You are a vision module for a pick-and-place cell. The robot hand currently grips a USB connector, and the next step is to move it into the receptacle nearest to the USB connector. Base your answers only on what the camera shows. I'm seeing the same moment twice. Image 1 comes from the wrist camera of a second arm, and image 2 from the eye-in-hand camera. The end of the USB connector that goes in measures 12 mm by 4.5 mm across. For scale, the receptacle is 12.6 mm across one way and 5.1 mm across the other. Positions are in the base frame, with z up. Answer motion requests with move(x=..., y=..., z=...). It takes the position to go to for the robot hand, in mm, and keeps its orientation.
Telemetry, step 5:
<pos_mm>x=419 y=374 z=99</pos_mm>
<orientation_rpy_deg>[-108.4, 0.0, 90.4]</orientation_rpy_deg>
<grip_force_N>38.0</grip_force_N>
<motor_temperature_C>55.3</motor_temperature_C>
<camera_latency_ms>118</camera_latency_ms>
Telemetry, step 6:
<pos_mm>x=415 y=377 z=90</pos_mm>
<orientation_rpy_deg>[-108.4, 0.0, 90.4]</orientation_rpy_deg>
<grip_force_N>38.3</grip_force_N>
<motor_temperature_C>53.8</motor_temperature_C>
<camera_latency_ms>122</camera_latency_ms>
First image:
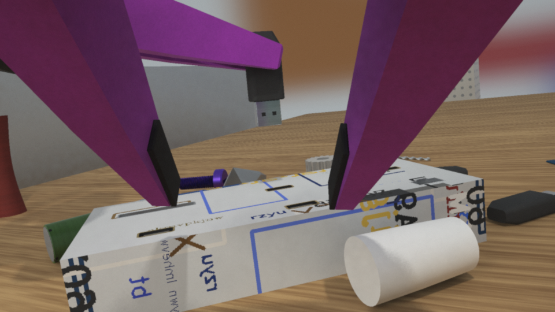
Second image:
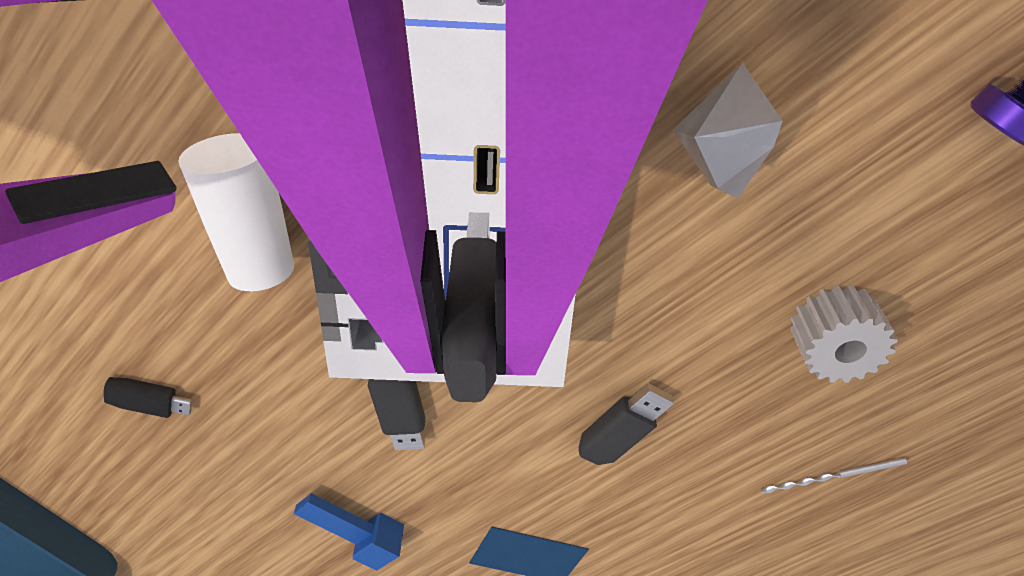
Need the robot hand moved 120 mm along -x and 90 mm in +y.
move(x=295, y=467, z=90)
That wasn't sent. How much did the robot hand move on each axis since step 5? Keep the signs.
x=-4 y=3 z=-9
